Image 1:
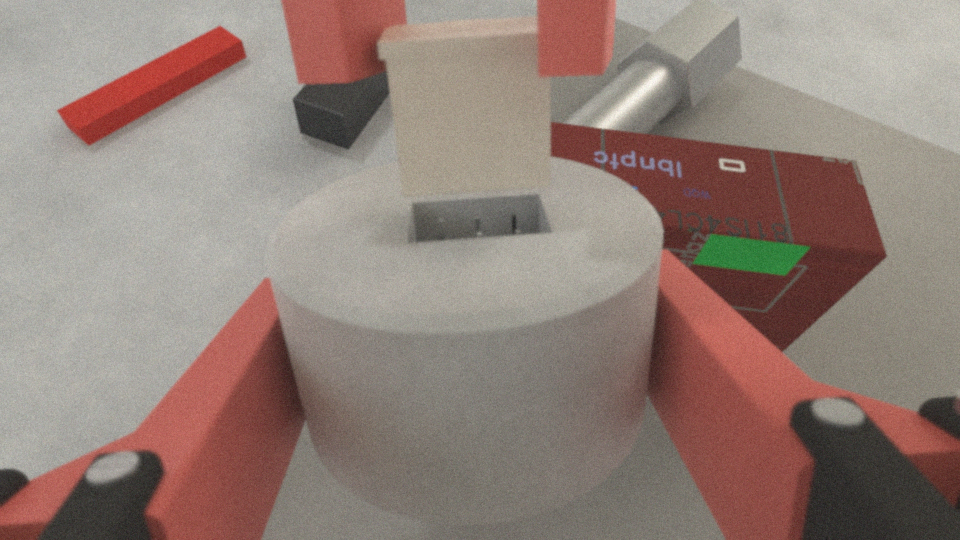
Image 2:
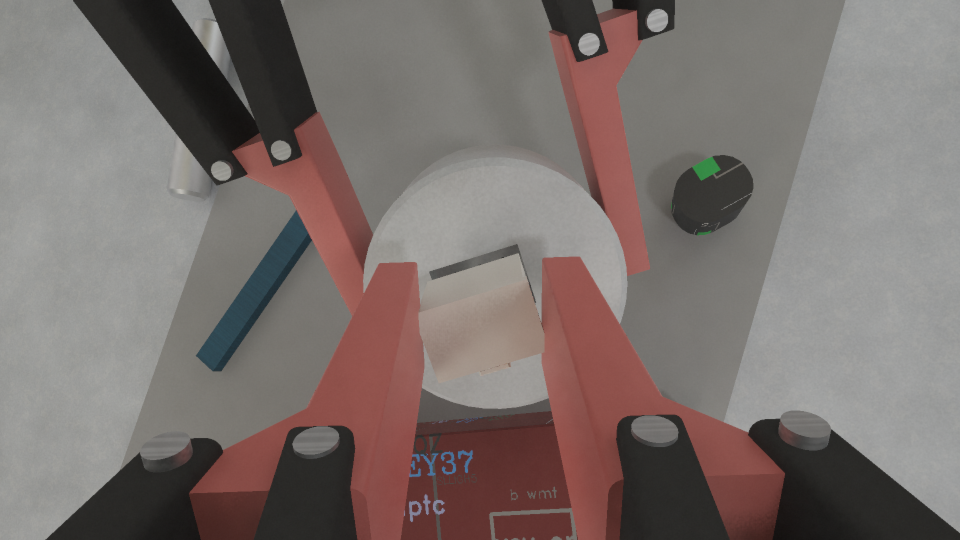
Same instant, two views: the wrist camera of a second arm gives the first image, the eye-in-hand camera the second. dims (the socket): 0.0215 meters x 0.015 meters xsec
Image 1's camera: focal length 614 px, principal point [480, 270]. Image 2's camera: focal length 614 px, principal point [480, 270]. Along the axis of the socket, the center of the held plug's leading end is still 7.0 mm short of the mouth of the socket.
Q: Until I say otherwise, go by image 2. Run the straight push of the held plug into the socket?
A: Yes. It's lined up and straight, so guide it straight in.

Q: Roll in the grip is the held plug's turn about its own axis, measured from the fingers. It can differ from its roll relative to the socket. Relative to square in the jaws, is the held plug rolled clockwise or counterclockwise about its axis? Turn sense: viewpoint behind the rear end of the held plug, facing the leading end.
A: Counterclockwise
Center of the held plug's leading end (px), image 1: [474, 174]
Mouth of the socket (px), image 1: [477, 216]
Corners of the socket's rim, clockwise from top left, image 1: [411, 202], [538, 194], [552, 232], [407, 242]
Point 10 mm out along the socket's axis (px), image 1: [474, 156]
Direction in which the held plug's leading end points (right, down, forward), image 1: [0.05, 0.87, 0.49]
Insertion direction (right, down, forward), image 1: [0.05, 0.87, 0.49]
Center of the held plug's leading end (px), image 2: [482, 296]
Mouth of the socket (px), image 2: [482, 287]
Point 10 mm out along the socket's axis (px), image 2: [482, 301]
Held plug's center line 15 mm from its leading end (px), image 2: [482, 321]
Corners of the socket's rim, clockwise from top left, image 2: [428, 271], [517, 243], [536, 302], [449, 329]
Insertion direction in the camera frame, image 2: [0.02, -0.28, 0.96]
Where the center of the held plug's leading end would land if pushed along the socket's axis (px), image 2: [483, 287]
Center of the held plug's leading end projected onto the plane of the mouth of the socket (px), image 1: [477, 216]
